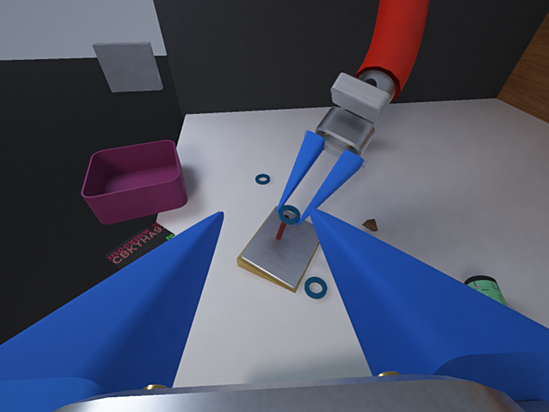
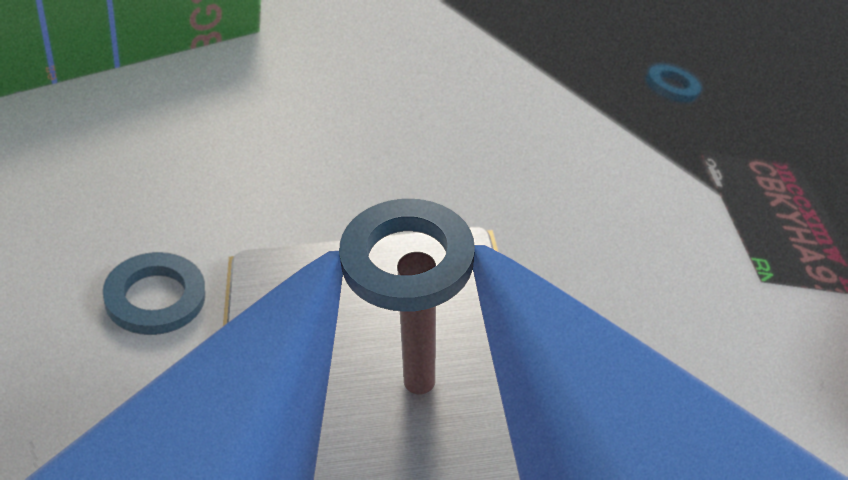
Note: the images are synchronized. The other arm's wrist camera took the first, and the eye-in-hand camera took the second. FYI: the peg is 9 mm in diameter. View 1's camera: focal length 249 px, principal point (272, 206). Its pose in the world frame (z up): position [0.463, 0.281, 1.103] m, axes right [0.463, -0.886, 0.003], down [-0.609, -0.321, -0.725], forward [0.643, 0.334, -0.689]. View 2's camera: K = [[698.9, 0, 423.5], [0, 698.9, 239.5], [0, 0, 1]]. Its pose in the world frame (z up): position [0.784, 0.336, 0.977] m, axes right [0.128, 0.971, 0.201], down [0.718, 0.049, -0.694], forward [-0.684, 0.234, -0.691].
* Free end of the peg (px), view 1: (286, 217)
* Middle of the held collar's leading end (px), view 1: (288, 215)
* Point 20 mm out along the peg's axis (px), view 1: (289, 208)
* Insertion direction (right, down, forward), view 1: [-0.19, 0.64, 0.74]
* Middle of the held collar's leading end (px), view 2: (407, 259)
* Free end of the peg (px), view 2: (416, 265)
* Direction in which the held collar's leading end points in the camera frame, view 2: [0.01, 0.69, 0.73]
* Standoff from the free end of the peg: 4 mm
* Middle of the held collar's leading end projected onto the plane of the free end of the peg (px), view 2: (408, 271)
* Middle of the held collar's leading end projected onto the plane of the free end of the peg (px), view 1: (287, 217)
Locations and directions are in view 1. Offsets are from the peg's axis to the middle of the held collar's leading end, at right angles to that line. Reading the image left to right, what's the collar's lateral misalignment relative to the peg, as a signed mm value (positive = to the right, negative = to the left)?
+2 mm
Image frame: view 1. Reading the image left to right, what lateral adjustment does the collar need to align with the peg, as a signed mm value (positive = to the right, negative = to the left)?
-2 mm
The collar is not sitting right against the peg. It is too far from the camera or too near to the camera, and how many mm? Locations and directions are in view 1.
Too far from the camera, by 1 mm.
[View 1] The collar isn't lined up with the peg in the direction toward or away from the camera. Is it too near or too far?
Too far
